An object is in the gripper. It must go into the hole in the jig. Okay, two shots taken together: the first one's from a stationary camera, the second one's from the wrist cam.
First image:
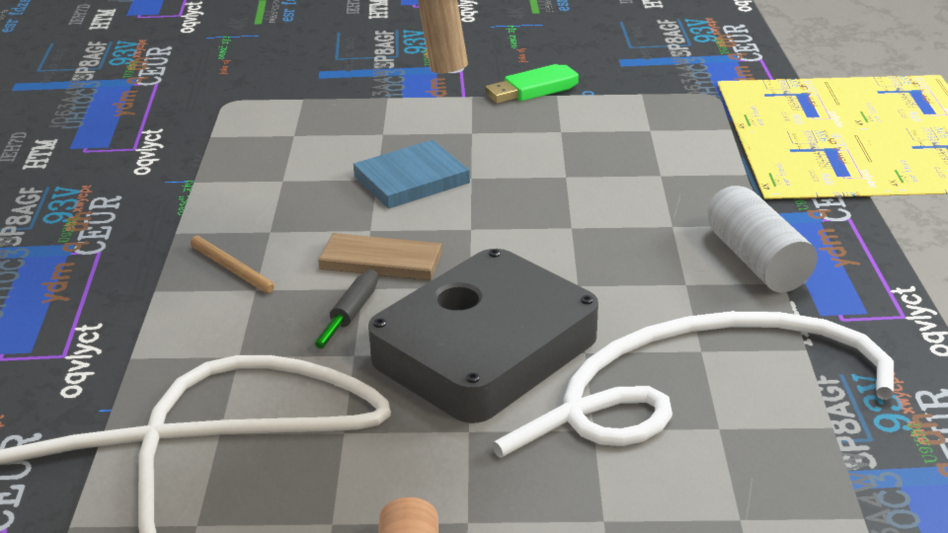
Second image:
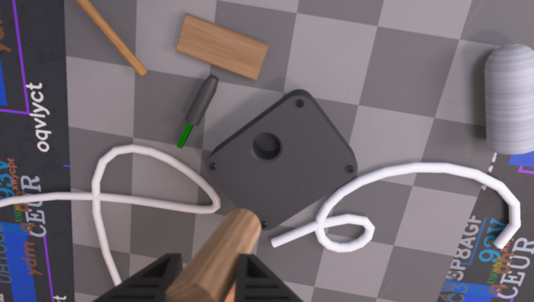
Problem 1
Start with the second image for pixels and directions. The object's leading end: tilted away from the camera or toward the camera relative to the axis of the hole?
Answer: Away

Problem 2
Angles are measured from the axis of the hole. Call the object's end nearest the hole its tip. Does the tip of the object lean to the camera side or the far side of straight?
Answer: It leans to the far side, by 6°.

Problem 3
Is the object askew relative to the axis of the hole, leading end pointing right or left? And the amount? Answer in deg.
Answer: 9 degrees right

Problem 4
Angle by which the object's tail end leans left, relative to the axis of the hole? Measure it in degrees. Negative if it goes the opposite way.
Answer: +9

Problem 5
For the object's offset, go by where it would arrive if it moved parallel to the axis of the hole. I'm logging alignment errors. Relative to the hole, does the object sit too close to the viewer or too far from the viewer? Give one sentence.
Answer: It sits too close to the viewer.
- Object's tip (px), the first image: (449, 66)
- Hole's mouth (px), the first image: (458, 296)
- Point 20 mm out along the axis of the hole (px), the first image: (456, 250)
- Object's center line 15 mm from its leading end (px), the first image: (441, 22)
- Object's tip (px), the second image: (242, 226)
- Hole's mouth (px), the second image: (266, 147)
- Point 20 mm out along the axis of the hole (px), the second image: (262, 161)
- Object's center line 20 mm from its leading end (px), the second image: (223, 255)
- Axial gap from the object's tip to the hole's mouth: 89.8 mm
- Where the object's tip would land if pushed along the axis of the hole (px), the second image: (266, 137)
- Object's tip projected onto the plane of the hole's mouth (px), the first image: (456, 287)

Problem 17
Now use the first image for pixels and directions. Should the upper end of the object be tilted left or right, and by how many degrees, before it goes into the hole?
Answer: Right, 8 degrees
